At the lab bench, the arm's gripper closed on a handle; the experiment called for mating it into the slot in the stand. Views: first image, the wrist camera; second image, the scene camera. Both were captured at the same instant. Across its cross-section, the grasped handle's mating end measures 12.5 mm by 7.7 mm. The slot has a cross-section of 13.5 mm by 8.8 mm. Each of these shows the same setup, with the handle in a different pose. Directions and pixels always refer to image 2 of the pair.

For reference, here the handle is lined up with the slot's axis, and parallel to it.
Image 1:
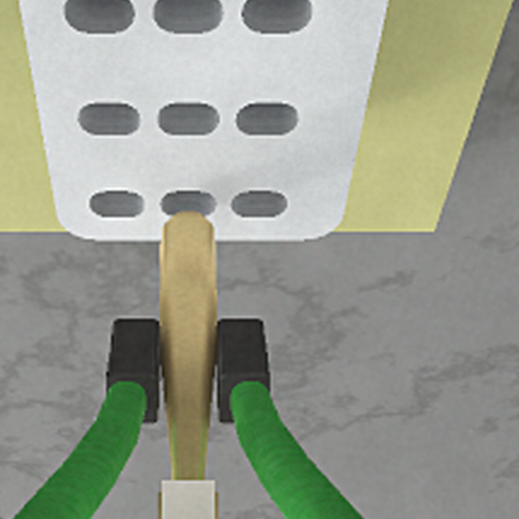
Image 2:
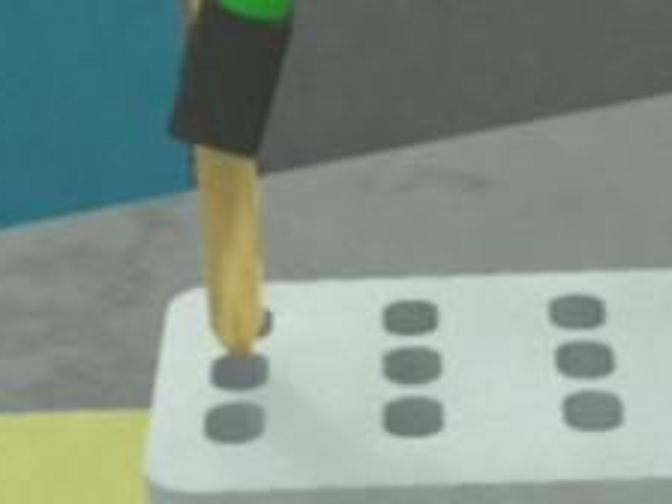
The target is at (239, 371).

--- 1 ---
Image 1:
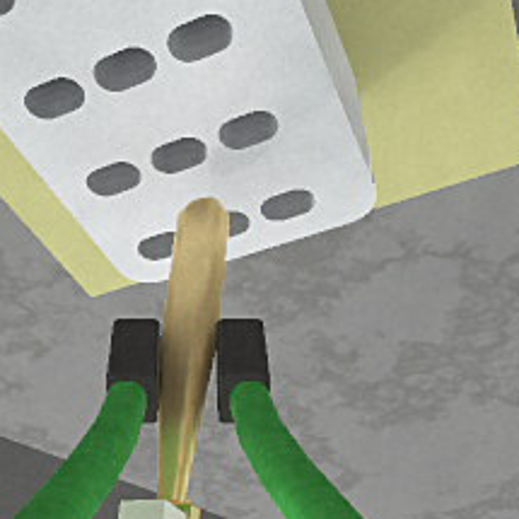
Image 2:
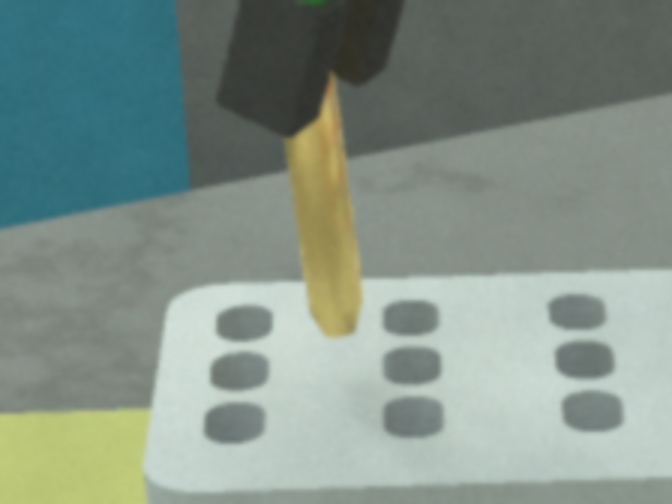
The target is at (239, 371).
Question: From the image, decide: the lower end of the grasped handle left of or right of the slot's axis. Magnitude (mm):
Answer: right, 15 mm
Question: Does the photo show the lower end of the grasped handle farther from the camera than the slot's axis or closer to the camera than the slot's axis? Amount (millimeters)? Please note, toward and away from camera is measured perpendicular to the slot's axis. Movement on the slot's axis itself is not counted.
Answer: closer, 2 mm
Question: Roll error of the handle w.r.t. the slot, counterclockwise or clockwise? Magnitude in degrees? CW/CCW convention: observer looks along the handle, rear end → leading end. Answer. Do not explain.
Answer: clockwise, 2 degrees
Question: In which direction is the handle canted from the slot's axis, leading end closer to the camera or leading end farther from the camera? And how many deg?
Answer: closer, 9 degrees
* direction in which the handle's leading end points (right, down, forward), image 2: [0.13, 0.91, 0.40]

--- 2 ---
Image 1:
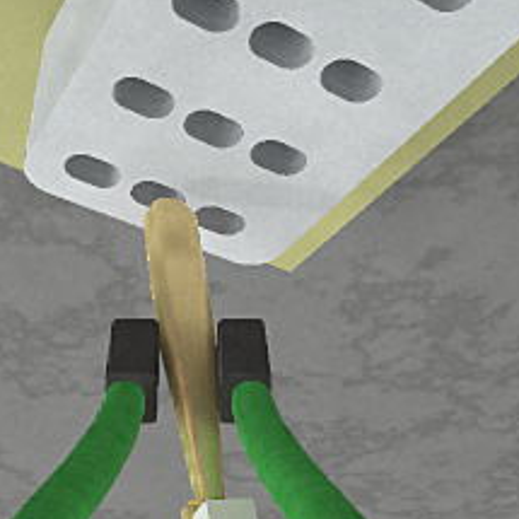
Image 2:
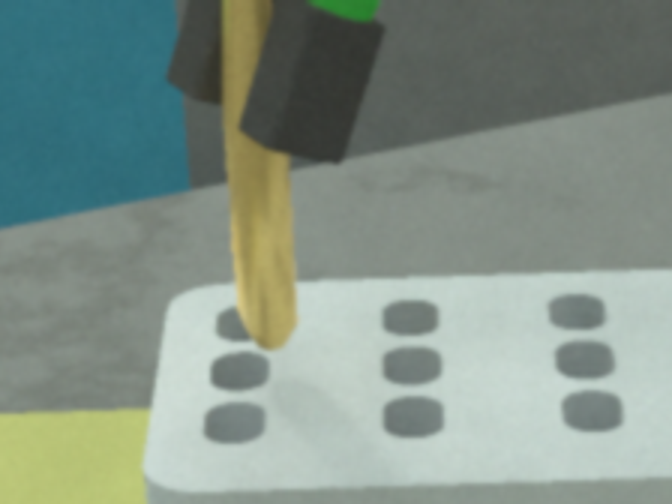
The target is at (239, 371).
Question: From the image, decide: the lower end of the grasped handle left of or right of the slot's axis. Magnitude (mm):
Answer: right, 5 mm
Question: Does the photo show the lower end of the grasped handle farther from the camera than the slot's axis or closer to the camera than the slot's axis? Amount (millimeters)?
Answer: closer, 1 mm
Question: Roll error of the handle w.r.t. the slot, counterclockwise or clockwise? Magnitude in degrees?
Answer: counterclockwise, 15 degrees
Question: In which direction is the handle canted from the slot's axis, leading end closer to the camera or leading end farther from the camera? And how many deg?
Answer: farther, 10 degrees
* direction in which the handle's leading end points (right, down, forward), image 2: [0.03, 0.74, 0.68]

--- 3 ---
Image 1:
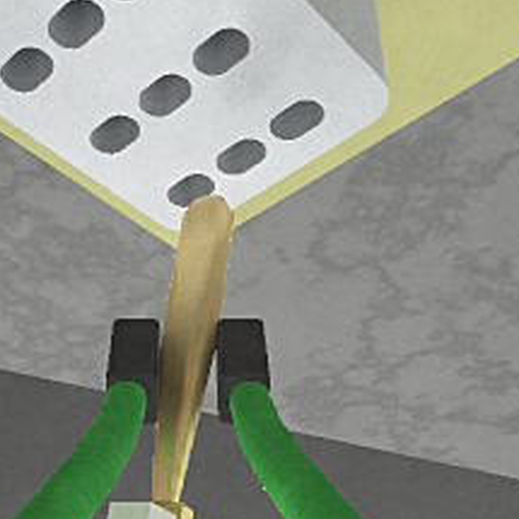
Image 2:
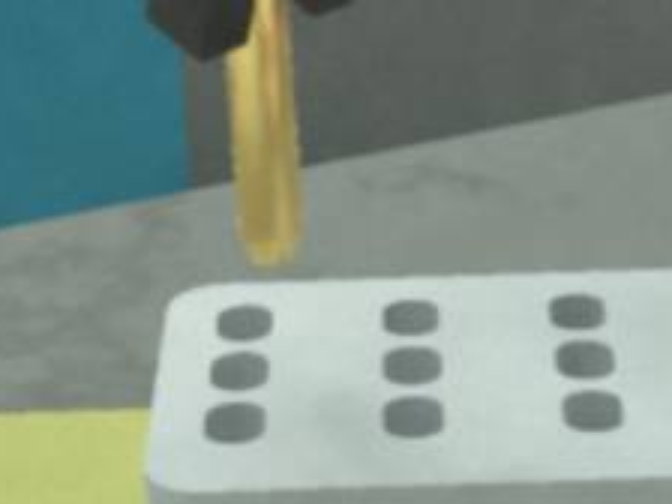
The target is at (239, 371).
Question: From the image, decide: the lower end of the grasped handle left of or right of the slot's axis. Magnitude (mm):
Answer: right, 6 mm
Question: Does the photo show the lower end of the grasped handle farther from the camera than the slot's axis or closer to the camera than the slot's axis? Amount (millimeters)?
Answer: farther, 4 mm
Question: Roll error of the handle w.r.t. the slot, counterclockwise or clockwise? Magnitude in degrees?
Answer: clockwise, 15 degrees
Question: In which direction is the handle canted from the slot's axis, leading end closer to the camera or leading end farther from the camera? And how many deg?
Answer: closer, 10 degrees
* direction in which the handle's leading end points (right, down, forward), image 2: [0.06, 0.92, 0.39]

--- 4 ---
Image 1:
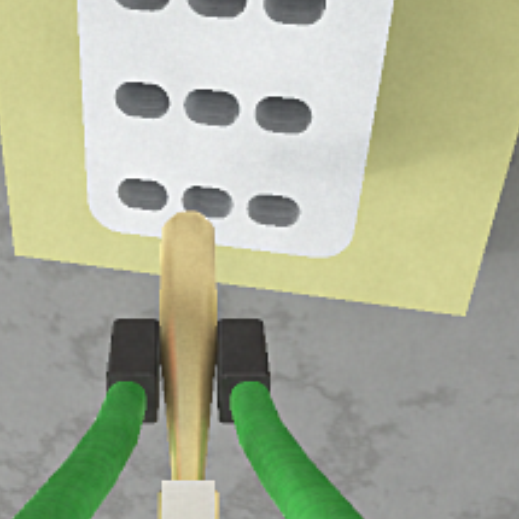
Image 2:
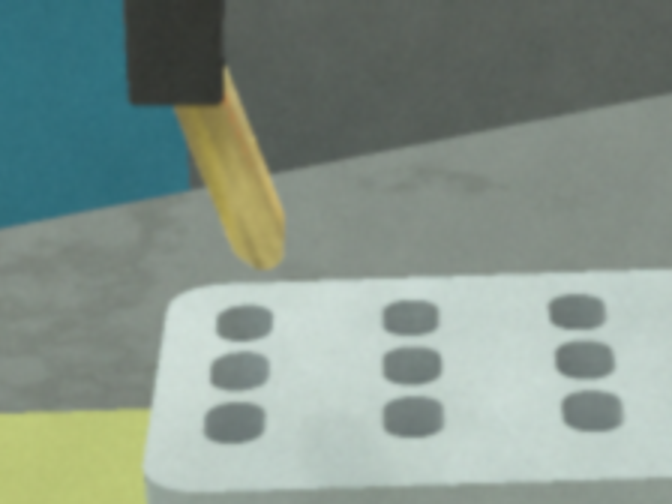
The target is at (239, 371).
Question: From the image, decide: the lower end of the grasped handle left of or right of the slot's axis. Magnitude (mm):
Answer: right, 5 mm
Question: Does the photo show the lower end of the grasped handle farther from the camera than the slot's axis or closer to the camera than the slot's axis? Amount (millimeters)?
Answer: farther, 1 mm
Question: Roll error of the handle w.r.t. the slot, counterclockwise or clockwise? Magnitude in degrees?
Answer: 0 degrees
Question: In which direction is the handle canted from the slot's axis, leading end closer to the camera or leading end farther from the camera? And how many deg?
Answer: farther, 11 degrees
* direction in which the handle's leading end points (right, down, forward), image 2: [0.30, 0.68, 0.67]

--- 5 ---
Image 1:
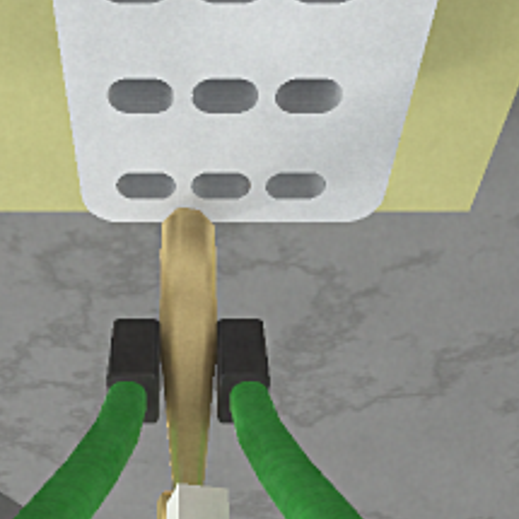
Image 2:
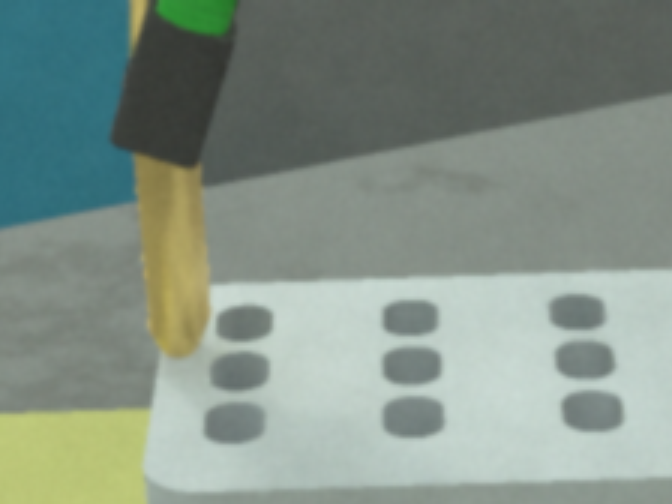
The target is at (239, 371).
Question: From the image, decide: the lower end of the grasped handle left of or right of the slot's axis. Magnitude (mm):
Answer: left, 8 mm
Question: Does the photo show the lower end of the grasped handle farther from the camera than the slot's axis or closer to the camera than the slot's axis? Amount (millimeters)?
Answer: farther, 8 mm
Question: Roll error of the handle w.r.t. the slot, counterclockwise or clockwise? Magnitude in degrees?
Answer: clockwise, 14 degrees
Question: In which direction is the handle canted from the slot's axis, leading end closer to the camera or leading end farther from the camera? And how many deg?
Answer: 0 degrees
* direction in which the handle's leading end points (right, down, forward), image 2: [0.04, 0.84, 0.54]
